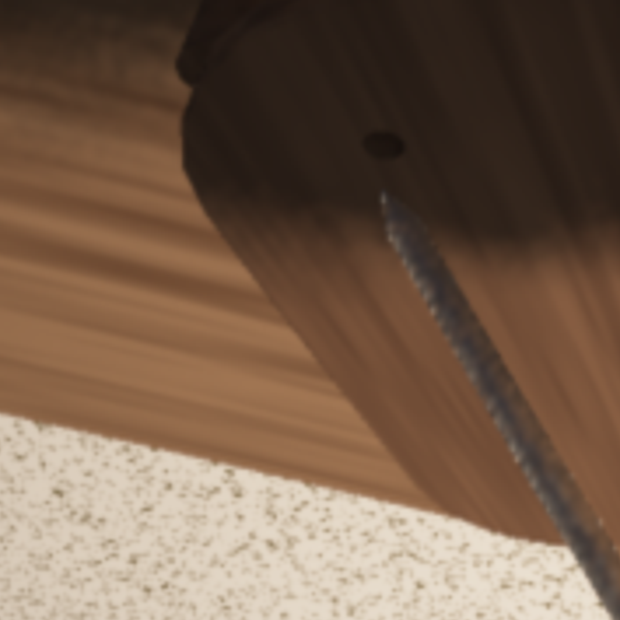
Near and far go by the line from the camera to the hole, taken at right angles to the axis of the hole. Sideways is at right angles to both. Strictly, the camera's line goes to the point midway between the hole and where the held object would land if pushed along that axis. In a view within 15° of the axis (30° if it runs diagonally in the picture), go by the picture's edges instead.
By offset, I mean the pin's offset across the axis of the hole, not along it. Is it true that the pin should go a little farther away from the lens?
Yes

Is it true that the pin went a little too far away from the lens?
No

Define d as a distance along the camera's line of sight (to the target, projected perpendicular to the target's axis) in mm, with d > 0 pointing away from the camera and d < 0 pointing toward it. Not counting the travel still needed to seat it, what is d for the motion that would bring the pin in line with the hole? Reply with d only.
3

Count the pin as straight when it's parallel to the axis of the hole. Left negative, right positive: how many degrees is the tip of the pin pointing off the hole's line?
-31°

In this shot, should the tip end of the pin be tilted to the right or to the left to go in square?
It should be tilted to the right.

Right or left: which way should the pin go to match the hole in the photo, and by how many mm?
Left, 1 mm

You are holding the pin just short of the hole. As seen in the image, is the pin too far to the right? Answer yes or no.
Yes
